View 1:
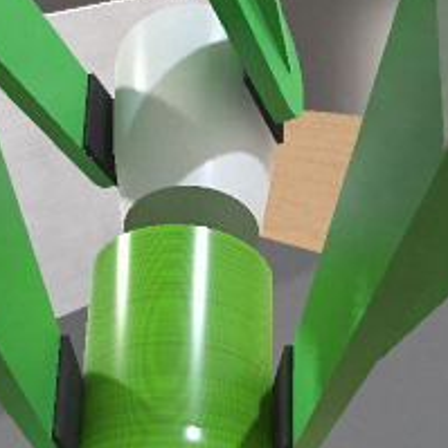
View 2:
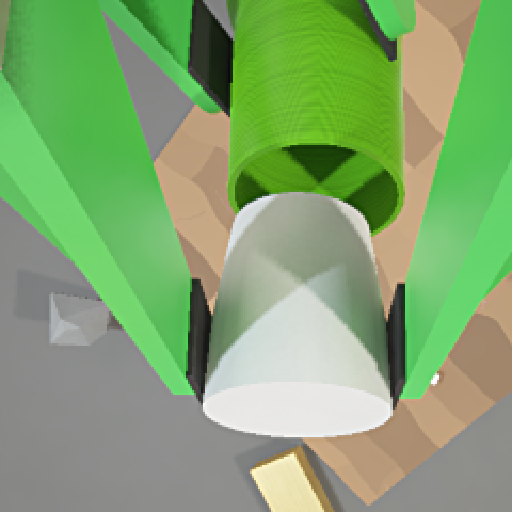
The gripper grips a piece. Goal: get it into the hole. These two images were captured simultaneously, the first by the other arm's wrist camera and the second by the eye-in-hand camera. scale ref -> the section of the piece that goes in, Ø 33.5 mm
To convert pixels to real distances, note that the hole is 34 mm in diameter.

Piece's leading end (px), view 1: [191, 234]
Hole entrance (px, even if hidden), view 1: [182, 284]
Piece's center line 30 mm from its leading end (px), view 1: [196, 112]
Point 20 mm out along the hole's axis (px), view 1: [186, 200]
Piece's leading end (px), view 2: [301, 234]
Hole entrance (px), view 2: [316, 200]
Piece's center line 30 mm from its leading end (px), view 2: [298, 375]
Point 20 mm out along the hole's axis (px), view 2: [315, 289]
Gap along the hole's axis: 0.009 m
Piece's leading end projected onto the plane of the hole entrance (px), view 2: [302, 193]
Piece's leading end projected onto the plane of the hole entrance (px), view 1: [189, 274]
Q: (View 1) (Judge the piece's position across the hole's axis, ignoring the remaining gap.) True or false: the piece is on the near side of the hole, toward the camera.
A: True
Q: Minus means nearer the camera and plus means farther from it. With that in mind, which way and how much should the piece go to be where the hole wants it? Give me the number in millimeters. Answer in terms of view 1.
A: +3 mm
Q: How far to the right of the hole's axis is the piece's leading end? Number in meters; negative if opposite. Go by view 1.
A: 0.001
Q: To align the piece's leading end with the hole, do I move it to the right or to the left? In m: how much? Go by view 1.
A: Left, 0.001 m
